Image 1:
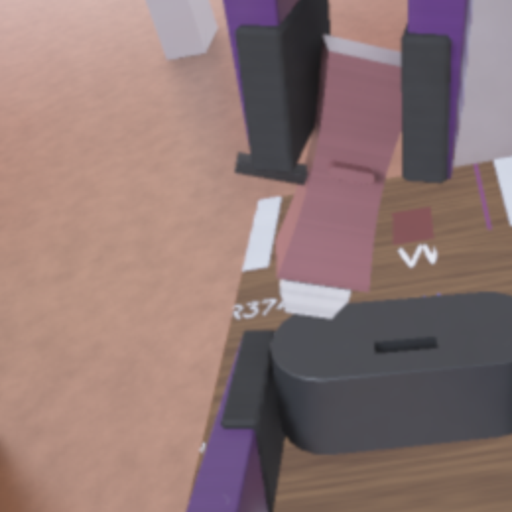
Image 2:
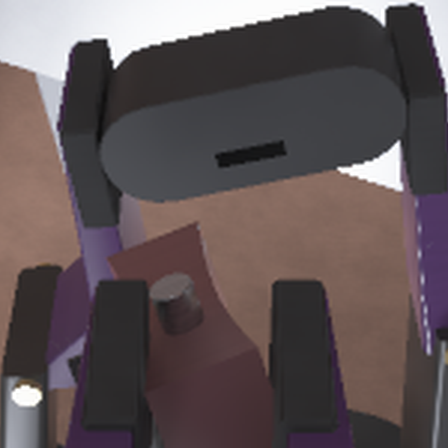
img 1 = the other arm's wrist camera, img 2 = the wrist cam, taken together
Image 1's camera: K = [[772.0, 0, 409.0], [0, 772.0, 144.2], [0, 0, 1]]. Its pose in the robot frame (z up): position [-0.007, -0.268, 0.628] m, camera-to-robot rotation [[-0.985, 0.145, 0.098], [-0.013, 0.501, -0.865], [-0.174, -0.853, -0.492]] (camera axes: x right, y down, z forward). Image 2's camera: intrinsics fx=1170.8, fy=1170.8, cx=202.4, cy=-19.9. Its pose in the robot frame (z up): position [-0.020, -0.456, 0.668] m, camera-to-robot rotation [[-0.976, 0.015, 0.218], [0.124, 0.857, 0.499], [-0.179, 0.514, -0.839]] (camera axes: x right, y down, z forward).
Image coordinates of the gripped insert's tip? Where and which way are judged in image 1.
(309, 312)

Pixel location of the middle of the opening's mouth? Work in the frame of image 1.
(405, 345)

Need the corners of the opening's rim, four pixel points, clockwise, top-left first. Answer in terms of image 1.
(373, 342), (435, 336), (438, 348), (375, 354)

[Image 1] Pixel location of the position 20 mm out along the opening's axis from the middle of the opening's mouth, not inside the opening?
(404, 238)

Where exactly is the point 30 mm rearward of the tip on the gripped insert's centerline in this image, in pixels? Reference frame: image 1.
(359, 108)

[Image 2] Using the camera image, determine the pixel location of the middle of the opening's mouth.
(250, 154)

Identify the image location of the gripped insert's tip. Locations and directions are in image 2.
(157, 253)

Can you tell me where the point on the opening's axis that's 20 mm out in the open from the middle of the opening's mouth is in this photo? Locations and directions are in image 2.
(254, 254)

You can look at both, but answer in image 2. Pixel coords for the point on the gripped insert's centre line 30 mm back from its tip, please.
(203, 377)

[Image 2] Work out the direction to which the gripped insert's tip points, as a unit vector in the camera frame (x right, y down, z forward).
[-0.21, -0.23, 0.95]

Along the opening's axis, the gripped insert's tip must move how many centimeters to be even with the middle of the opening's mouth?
1.16 cm

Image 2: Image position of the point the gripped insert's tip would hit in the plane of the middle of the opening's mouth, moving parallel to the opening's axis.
(161, 196)

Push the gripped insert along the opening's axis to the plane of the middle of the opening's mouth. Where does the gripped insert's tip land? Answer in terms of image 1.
(314, 373)

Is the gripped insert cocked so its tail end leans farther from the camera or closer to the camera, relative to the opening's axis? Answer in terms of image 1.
farther

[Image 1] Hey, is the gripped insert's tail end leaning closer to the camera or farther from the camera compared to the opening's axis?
farther

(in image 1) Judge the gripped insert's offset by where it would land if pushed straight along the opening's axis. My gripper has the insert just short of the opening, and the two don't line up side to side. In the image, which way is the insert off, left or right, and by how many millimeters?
Left, 13.8 mm

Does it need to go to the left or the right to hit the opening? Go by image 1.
right

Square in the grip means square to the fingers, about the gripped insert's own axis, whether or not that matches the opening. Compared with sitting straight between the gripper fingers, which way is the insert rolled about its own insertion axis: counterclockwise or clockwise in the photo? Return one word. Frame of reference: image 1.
counterclockwise

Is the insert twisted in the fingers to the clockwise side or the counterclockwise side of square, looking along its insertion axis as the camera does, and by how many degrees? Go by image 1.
the counterclockwise side, 18 degrees

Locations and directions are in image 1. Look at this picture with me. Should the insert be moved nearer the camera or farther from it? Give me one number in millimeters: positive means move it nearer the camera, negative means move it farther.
-4.6 mm

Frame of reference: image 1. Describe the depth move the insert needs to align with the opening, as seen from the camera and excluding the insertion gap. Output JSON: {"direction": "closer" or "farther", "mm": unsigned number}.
{"direction": "farther", "mm": 4.6}
